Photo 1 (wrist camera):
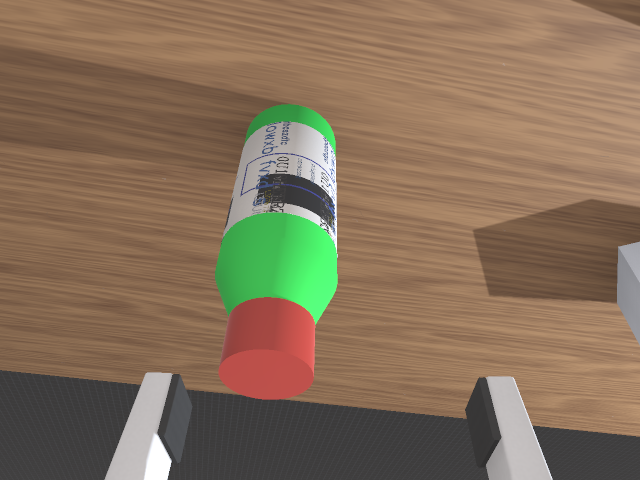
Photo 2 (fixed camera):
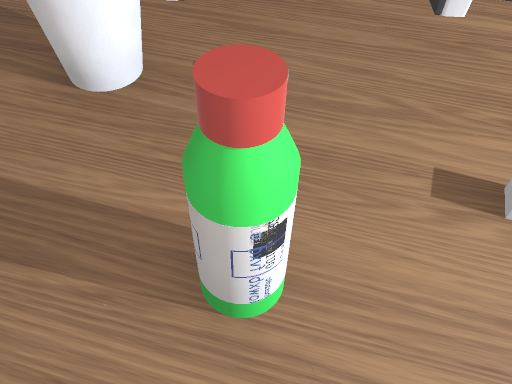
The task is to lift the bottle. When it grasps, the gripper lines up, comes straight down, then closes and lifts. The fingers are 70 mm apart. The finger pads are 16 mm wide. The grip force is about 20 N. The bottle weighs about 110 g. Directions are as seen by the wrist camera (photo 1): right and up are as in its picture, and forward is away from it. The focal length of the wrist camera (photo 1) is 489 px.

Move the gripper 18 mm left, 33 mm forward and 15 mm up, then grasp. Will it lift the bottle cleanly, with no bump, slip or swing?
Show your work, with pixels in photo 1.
Open fingertips: (157, 311) and (379, 313)
Their height above the table: 104 mm
Way in: clear.
The fingers overlap it by 19 mm from their tips.
Width at the pads: 27 mm
Once gripped, the pads press on it head-on.
Weight: about 110 g
Center of mass: (282, 220), 6 mm horizontally from the middle of where it's gripped
The pads can hold that.
Answer: Yes
